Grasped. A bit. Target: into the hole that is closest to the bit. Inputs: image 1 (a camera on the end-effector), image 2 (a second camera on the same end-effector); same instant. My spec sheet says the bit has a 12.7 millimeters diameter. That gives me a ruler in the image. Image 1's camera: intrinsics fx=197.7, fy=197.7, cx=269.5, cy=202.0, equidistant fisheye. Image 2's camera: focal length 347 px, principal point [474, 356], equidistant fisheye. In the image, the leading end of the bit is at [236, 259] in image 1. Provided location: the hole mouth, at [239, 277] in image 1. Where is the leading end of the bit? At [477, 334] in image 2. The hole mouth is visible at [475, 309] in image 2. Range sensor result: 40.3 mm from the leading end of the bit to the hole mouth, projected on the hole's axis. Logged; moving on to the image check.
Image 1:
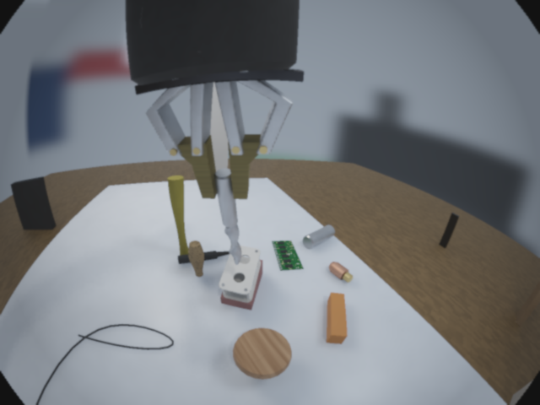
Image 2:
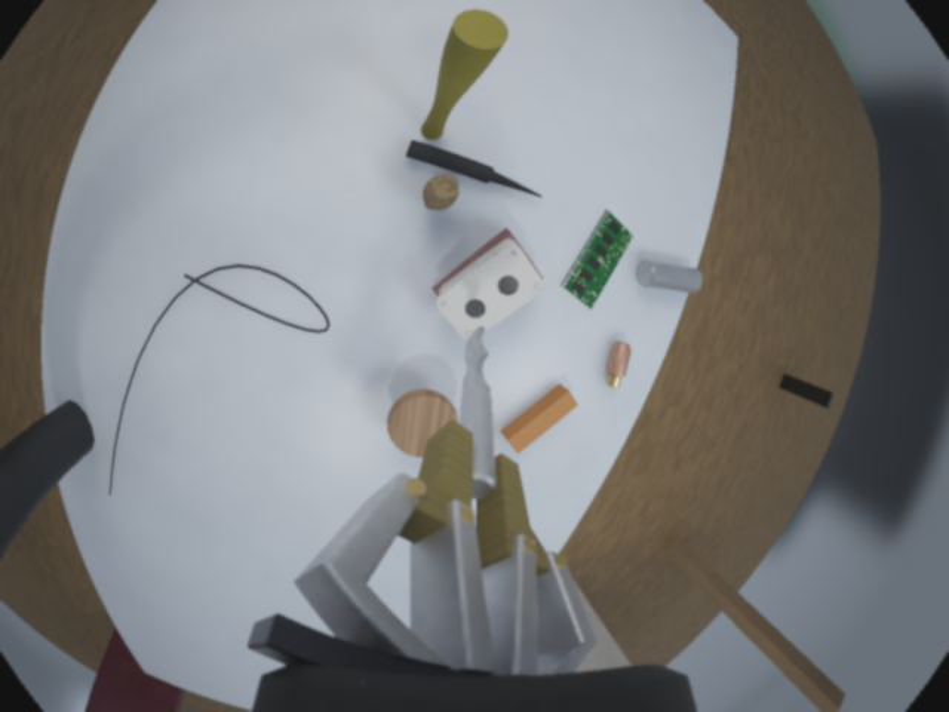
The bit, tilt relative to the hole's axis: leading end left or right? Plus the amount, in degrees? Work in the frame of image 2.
0.7° right

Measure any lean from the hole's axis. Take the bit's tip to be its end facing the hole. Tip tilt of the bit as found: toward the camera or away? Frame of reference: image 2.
As found, the tip is tilted 2.2° toward the camera.

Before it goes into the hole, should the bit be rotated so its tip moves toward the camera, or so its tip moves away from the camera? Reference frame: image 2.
It should be rotated so its tip moves away from the camera.

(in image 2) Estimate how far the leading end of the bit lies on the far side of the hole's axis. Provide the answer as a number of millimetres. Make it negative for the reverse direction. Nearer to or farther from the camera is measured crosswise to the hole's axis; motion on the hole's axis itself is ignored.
1.1

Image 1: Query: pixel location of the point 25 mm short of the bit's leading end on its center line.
[234, 246]

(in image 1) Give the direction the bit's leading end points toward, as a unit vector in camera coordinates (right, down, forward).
[-0.04, 0.73, 0.68]

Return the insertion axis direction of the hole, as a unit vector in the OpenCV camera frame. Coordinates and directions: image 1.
[-0.02, 0.76, 0.65]

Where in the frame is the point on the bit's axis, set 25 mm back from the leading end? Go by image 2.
[477, 356]

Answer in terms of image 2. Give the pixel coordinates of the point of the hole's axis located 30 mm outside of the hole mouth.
[475, 326]

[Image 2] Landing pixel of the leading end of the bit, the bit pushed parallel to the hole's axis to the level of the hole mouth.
[476, 310]

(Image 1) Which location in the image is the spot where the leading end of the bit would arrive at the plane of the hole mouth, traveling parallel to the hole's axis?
[240, 277]
